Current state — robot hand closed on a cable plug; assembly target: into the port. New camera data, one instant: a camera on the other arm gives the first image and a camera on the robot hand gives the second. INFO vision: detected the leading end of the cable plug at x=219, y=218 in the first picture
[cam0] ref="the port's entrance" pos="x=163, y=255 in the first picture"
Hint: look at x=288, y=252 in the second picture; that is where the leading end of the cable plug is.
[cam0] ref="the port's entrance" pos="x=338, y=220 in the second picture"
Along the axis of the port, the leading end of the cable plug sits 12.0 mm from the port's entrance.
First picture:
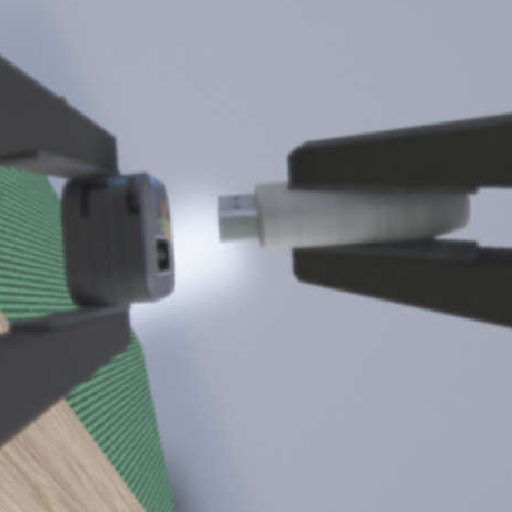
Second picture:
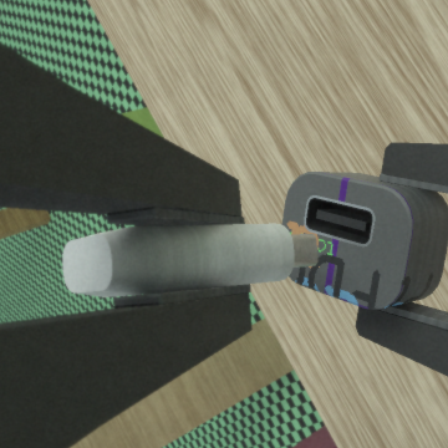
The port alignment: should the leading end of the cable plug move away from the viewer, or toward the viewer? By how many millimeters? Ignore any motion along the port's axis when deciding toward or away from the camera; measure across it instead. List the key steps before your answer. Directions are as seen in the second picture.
The second picture: tip at x=288, y=252, port at x=338, y=220
The first picture: tip at x=219, y=218, port at x=163, y=255
Let g be the gap along the axis, d the offset away from the second picture's camera, and s the offset downward in the second picture
s ≈ 5.8 mm
In the second picture it looks 10.2 mm out along the axis: 0.6 g + 0.8 d - 0.03 s = 10.2
In the first picture it looks 12.2 mm out along the axis: 0.99 g + 0.16 d - 0.05 s = 12.2
Solving: g = 12.0 mm, d = 4.0 mm
Answer: toward, 4.0 mm
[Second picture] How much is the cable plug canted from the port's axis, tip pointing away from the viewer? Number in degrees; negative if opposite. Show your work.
Tip at x=288, y=252
30 mm back along its center line: x=167, y=260
If it were straight, that would be at x=172, y=264
The difference has a component of 5.1 px away from the viewer
At about 3.75 px/mm, that's 5.1 / 3.75 = 1.4 mm
Its back end leans asin(1.4 / 30) = 3° that way, so its tip points toward the viewer
Answer: -3
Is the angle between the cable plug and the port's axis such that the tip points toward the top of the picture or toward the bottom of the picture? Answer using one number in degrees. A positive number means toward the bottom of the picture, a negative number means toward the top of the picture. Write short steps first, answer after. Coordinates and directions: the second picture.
Tip at x=288, y=252
30 mm back along its center line: x=167, y=260
If it were straight, that would be at x=172, y=264
The difference has a component of 4.9 px toward the top of the picture
At about 5.89 px/mm, that's 4.9 / 5.89 = 0.8 mm
Its back end leans asin(0.8 / 30) = 2° that way, so its tip points toward the bottom of the picture
Answer: 2
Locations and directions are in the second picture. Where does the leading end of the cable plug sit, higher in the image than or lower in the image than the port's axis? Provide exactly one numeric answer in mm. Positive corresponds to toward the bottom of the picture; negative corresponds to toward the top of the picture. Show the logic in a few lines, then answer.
Tip at x=288, y=252, port at x=338, y=220
Gap along the axis ≈ 12.0 mm
Pushed straight in, it lands at x=324, y=249
Its miss has a component of 27.6 px toward the bottom of the picture
Scale that way ≈ 4.75 px/mm
Offset = 27.6 / 4.75 = 5.8 mm
Answer: 5.8
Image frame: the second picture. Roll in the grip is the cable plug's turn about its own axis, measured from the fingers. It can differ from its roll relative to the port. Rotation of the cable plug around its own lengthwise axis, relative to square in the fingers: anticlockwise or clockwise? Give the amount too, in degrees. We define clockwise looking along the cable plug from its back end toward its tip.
0°
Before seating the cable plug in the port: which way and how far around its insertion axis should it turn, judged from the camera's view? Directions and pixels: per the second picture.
clockwise 19°
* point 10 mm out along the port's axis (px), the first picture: x=211, y=251
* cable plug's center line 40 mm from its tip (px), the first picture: x=424, y=203
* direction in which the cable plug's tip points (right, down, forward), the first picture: [-0.98, 0.07, 0.17]
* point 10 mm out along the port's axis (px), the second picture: x=307, y=221
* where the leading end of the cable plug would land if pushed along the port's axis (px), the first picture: x=162, y=223
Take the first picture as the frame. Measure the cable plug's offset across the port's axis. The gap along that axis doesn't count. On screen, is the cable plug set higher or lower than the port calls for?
higher
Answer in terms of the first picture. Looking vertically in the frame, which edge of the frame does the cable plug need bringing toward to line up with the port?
The bottom edge
